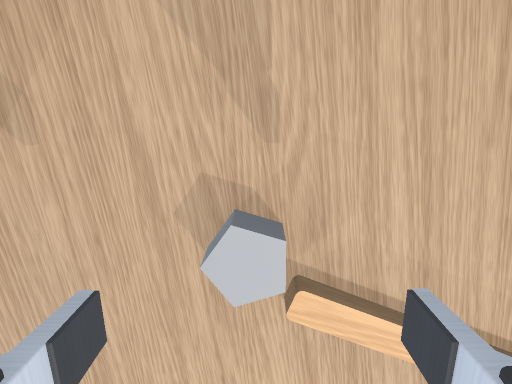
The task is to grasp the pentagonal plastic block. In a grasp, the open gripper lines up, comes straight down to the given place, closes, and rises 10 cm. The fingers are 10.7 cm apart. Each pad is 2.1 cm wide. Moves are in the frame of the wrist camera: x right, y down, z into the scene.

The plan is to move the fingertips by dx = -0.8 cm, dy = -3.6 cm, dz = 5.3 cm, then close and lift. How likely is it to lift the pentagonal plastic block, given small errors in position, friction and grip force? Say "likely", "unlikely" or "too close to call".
unlikely

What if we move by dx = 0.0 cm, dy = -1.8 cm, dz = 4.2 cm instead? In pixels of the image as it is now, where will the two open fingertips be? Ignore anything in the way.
(146, 245) and (361, 244)
